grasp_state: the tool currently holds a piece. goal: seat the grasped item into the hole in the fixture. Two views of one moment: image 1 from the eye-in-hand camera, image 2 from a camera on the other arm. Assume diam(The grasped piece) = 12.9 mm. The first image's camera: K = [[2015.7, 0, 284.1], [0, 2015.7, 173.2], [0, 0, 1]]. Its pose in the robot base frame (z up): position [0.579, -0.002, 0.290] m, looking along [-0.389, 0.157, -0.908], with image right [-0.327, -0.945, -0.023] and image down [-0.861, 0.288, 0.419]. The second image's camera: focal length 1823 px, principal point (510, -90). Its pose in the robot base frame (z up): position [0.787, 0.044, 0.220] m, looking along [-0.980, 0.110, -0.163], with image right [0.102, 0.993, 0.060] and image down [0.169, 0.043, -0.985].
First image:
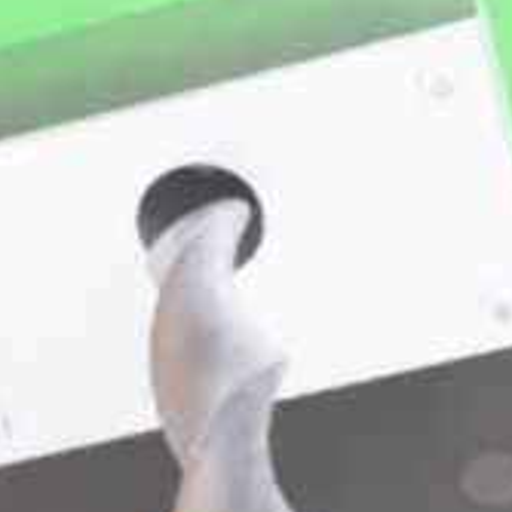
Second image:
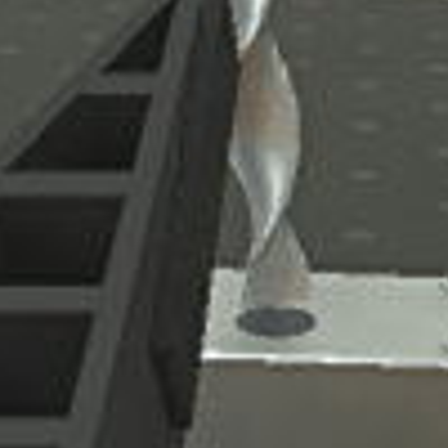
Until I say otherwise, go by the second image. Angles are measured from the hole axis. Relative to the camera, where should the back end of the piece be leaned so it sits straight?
Toward the camera
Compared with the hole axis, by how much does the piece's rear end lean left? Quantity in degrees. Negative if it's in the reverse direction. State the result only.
+8
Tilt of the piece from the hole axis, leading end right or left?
Right
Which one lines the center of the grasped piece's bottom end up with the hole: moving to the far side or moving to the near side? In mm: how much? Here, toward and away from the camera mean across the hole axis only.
0 mm
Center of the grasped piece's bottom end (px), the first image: (197, 239)
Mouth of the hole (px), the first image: (200, 222)
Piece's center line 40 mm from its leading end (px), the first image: (232, 444)
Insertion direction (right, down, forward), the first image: [0.02, -0.42, 0.91]
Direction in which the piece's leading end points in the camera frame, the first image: [-0.11, -0.41, 0.90]
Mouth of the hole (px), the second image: (276, 321)
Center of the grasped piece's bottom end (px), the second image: (277, 299)
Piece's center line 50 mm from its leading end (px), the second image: (249, 6)
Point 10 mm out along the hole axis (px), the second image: (278, 264)
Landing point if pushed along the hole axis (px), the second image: (276, 321)
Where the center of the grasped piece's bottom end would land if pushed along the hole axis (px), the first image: (199, 222)
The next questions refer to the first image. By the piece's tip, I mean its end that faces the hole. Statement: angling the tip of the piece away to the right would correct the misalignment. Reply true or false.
true
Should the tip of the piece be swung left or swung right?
It should be swung right.
